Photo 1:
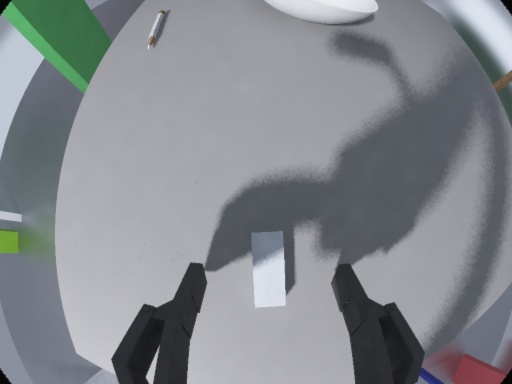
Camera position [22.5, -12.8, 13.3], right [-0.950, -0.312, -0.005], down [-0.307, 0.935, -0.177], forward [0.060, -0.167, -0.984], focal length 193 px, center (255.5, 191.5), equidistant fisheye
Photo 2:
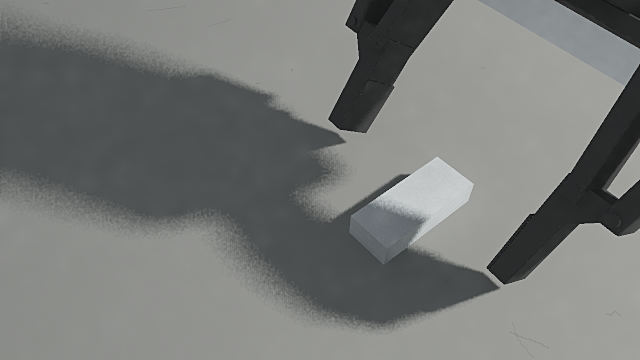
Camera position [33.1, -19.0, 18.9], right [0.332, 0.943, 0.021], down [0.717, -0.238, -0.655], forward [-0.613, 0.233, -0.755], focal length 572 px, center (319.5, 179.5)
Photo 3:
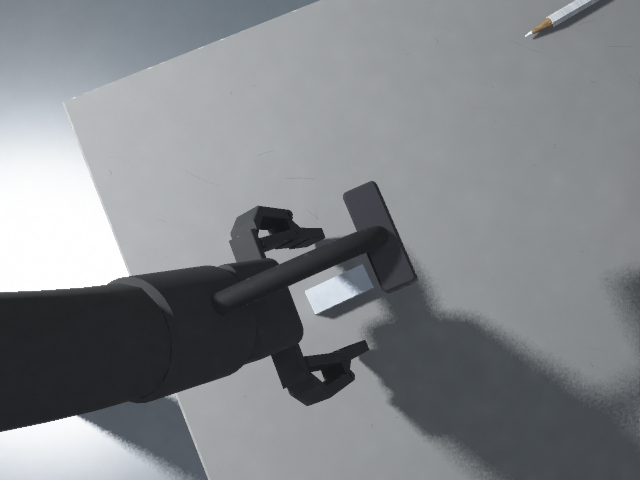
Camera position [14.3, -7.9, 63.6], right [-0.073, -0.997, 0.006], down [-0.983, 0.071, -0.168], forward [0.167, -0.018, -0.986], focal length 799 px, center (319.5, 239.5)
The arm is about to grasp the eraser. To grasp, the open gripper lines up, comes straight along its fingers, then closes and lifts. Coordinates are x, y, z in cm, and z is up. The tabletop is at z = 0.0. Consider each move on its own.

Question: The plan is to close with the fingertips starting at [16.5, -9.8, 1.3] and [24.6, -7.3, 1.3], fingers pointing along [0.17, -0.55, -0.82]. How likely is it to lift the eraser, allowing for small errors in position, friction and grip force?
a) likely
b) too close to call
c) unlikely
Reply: a

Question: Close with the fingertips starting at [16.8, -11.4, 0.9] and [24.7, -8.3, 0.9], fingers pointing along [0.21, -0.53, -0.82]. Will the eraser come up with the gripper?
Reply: Yes.

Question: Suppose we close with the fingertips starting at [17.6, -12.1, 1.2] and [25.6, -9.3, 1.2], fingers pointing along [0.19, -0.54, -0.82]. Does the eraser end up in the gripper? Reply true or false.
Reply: true

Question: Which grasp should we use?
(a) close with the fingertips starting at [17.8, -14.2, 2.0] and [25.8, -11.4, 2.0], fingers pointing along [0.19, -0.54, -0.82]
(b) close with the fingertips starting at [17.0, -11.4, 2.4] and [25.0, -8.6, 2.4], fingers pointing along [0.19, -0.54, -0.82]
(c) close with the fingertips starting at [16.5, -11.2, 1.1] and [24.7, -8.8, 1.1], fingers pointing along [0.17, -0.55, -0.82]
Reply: (c)

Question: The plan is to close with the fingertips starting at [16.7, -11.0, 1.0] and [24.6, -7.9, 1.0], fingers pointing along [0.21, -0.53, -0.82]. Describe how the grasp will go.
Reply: It's held firmly, and lifts cleanly.
